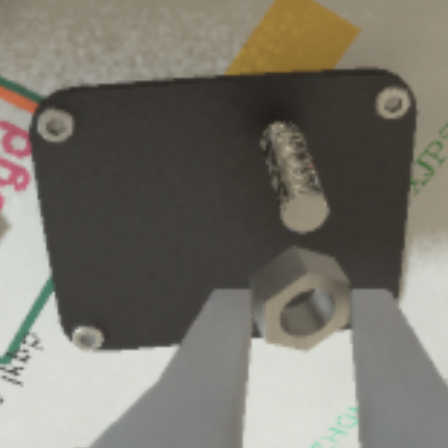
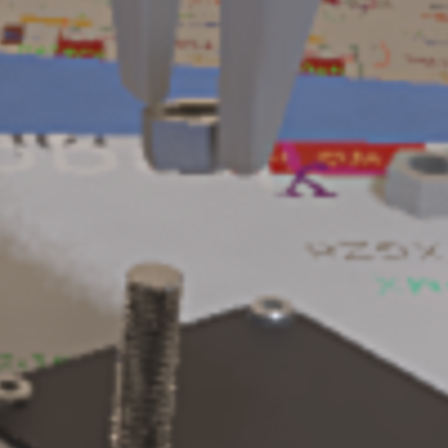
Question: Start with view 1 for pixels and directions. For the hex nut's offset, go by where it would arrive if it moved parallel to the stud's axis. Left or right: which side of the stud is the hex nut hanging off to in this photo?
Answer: left
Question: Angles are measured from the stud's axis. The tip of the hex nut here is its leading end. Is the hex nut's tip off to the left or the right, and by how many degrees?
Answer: The left, 10°
